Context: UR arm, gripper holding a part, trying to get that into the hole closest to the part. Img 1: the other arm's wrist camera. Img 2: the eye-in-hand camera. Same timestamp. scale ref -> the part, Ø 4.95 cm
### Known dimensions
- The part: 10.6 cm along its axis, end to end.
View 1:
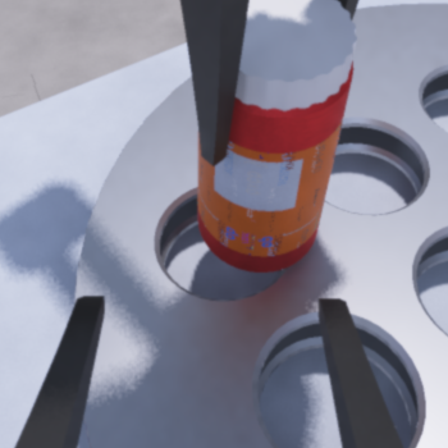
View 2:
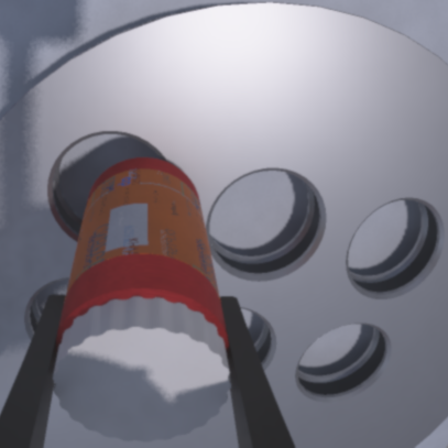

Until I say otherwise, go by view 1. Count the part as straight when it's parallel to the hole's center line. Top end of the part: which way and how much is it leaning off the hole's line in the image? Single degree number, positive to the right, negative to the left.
4°
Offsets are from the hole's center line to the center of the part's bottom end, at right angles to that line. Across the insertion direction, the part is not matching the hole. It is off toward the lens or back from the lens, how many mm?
Back from the lens, 6.1 mm.
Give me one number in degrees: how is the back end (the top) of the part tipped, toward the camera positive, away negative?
+4°
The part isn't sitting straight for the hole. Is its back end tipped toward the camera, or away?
Toward
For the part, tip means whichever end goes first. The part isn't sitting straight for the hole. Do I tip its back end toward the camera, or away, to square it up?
Away
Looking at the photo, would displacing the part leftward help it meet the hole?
Yes
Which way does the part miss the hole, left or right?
right
